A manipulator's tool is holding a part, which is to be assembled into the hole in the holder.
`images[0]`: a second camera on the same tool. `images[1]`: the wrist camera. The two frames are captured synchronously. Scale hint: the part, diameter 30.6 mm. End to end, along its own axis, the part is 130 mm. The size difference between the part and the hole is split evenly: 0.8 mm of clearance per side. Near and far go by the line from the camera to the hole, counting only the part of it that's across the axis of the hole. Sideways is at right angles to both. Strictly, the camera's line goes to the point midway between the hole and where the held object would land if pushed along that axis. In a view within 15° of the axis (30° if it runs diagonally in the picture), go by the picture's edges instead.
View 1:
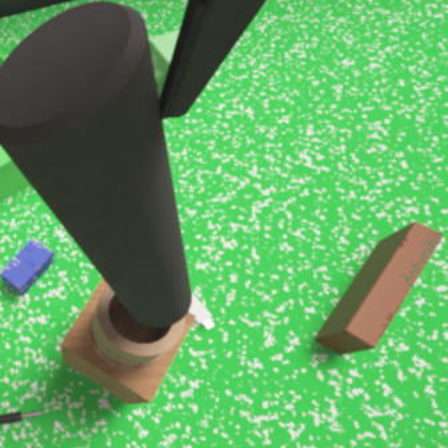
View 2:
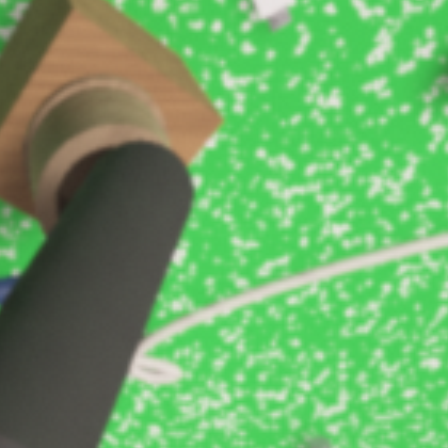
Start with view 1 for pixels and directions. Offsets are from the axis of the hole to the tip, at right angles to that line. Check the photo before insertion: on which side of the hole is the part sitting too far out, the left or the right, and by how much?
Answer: The right, 8 mm
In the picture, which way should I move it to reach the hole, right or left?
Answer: left
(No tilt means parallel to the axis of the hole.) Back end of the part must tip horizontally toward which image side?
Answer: Right
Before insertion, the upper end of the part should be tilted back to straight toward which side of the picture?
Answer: Right
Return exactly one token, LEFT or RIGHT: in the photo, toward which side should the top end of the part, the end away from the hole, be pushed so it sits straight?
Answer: RIGHT
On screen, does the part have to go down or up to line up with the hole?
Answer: Down
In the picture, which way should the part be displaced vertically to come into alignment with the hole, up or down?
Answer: Down
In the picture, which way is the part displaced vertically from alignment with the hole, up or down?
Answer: Up
